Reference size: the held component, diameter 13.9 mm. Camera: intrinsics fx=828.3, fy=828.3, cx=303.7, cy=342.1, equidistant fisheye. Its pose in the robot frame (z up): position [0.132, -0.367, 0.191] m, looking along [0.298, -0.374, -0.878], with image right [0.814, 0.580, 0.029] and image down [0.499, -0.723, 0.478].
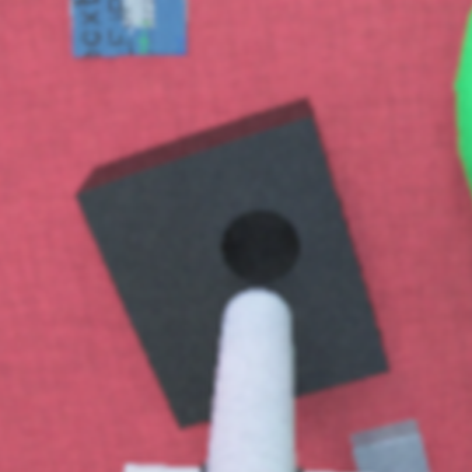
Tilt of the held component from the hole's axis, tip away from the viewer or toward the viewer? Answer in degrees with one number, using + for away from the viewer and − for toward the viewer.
0.0
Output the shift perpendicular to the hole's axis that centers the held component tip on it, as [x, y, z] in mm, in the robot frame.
[-6.5, 10.3, 0.0]
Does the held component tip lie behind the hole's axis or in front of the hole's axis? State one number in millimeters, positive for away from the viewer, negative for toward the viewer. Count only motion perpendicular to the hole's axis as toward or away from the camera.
+12.2
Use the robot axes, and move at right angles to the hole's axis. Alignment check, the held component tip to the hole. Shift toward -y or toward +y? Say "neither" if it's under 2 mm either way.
+y
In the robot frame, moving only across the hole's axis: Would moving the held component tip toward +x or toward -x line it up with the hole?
-x
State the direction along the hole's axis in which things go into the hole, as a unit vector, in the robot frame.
[0.00, 0.00, -1.00]
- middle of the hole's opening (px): (260, 247)
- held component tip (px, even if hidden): (257, 318)
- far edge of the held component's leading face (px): (256, 340)
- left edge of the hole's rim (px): (220, 245)
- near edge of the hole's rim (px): (262, 209)
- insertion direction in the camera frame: [-0.03, -0.48, 0.88]
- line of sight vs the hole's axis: 22.0 degrees
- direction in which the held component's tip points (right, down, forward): [-0.03, -0.48, 0.88]
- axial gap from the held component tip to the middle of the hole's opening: 10.4 mm
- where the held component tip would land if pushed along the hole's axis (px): (258, 297)
